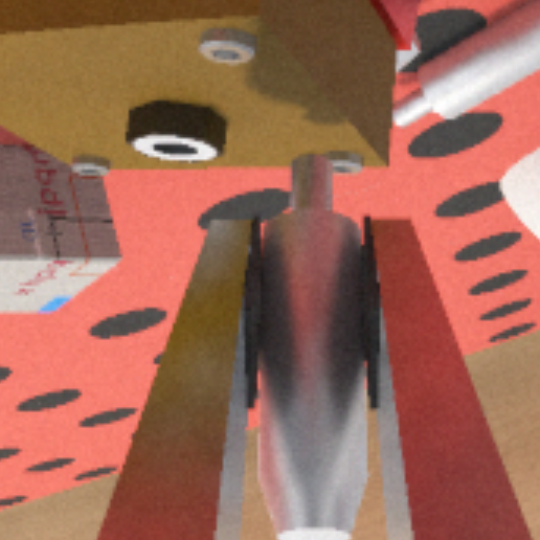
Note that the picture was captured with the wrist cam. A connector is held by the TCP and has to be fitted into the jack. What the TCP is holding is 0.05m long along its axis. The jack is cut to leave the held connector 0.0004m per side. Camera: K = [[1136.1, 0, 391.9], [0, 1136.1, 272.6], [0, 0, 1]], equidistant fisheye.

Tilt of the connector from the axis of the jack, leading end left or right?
left
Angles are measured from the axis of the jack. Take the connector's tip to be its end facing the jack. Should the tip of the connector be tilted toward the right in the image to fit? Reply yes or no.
yes
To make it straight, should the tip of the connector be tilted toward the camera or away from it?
The tip should be tilted 18° toward the camera.
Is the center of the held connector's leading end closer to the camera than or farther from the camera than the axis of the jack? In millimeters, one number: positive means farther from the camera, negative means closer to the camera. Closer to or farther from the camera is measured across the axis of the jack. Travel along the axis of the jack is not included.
-3.5
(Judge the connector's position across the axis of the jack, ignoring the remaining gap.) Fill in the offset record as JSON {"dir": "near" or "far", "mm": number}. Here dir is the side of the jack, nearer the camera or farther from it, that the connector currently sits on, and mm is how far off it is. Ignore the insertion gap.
{"dir": "near", "mm": 3.5}
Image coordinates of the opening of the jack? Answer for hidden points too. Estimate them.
x=174, y=148
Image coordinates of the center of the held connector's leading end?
x=311, y=160
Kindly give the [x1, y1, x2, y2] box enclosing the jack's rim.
[151, 141, 197, 155]
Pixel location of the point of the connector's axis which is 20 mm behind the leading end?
x=311, y=299
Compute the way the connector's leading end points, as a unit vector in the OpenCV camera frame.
[-0.04, -0.88, 0.47]
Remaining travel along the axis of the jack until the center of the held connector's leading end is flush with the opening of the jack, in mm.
0.8 mm
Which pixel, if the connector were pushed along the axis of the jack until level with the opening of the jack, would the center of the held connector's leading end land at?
x=311, y=155
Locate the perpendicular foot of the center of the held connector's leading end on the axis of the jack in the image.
x=174, y=154
